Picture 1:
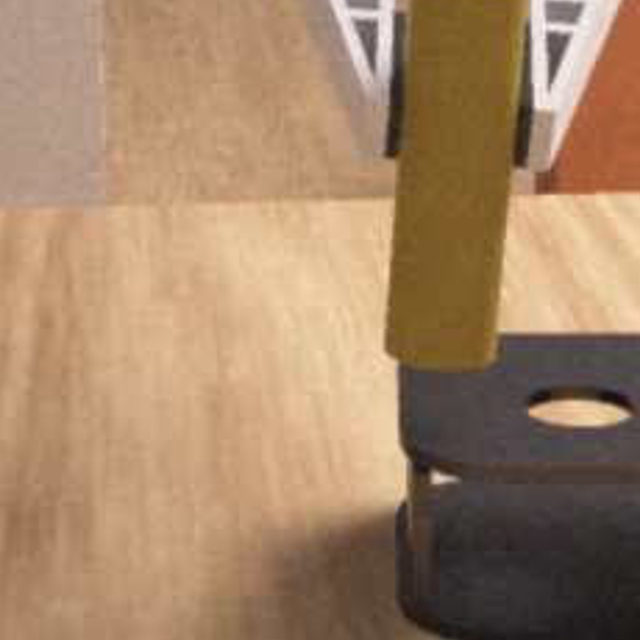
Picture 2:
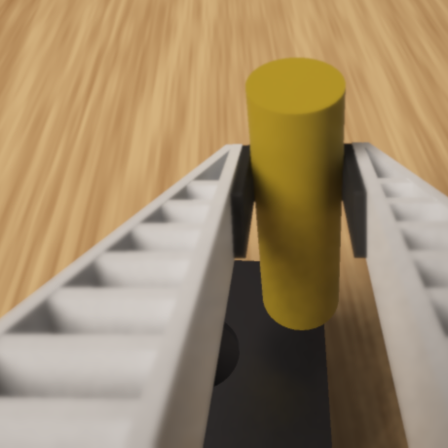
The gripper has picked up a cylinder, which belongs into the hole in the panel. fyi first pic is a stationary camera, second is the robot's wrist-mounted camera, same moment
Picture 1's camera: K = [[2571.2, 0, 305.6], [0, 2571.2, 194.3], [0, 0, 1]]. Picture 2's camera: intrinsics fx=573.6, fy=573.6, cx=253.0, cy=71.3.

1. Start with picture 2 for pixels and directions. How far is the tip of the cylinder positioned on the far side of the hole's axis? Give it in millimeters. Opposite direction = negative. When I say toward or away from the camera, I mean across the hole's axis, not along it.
6.4
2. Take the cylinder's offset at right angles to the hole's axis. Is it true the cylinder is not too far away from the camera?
No
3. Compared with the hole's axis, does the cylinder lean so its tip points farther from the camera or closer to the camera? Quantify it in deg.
0°
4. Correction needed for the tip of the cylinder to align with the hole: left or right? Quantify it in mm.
left, 22.6 mm
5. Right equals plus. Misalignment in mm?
22.6 mm
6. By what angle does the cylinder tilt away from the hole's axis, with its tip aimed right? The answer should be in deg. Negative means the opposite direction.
4
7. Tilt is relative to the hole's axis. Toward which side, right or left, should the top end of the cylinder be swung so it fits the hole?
right
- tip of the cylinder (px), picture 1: [439, 351]
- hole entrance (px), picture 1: [579, 405]
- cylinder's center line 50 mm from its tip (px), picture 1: [465, 33]
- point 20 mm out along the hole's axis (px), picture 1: [582, 284]
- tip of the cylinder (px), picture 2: [300, 295]
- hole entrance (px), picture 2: [201, 350]
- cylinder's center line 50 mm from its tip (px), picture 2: [296, 120]
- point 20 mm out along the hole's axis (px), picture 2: [196, 296]
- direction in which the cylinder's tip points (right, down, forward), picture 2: [0.06, 0.84, 0.54]
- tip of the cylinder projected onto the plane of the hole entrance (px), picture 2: [298, 325]
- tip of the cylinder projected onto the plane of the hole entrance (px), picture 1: [438, 421]
